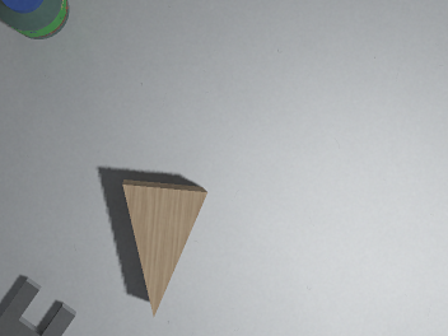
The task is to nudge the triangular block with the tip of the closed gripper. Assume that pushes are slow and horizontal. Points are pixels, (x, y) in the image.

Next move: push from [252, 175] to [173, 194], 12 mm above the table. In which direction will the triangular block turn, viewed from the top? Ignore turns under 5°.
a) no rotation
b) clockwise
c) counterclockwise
c
